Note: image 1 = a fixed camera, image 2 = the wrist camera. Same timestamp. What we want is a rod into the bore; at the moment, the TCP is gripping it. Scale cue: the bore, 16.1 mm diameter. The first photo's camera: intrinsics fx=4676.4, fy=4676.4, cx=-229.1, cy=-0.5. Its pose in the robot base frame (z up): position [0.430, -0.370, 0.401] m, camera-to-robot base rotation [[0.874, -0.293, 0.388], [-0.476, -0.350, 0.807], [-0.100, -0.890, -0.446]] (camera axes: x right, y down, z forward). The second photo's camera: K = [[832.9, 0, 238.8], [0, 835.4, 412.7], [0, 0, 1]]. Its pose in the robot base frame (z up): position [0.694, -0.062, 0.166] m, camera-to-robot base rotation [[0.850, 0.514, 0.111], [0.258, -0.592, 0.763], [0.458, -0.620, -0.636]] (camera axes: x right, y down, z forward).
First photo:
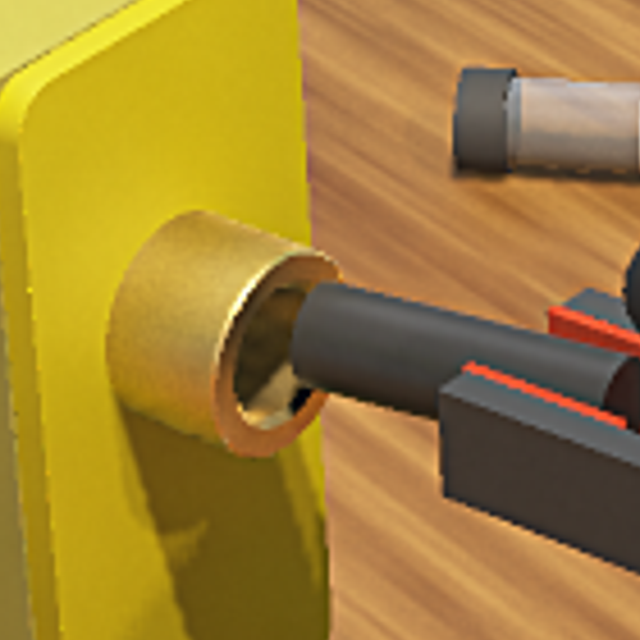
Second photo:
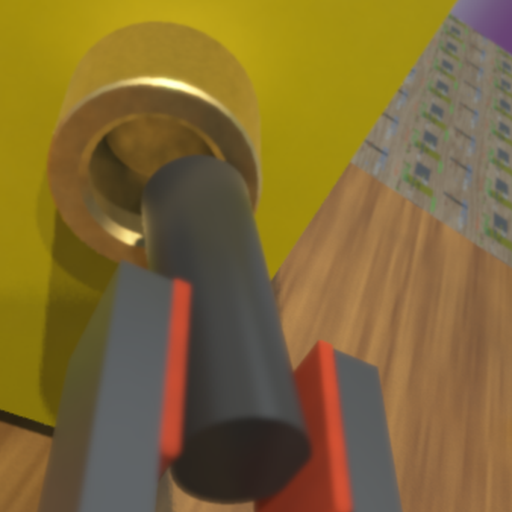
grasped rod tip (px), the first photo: (318, 333)
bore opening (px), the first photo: (283, 354)
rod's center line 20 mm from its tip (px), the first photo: (470, 373)
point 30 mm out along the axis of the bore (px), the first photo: (491, 434)
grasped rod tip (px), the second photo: (195, 202)
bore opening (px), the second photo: (154, 185)
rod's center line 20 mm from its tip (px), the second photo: (215, 316)
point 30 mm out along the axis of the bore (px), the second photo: (132, 352)
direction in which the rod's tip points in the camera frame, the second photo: [-0.14, -0.76, 0.64]
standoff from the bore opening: 1.2 mm
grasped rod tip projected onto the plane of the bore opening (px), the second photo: (195, 197)
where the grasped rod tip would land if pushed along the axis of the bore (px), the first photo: (310, 330)
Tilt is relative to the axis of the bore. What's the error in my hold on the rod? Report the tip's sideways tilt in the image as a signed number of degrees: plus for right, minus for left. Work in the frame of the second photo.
-9°
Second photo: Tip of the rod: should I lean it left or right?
Right.
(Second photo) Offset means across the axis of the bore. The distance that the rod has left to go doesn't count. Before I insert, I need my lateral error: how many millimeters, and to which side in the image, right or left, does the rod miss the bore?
5.0 mm, right
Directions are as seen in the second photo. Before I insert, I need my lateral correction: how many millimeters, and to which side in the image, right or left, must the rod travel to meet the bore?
5.0 mm, left
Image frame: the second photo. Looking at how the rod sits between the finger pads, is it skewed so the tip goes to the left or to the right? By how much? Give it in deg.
left, 9 deg
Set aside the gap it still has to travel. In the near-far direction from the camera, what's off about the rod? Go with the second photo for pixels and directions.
It's too far from the camera.
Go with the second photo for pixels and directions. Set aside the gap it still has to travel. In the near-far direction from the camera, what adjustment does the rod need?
Move it nearer the camera.
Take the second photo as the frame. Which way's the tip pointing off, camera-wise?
Toward the camera.
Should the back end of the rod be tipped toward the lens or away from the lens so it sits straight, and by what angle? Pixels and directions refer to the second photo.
Toward the lens, 3°
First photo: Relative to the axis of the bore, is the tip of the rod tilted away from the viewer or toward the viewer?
toward
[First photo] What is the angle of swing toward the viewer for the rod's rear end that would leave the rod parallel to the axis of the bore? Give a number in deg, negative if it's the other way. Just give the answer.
+7
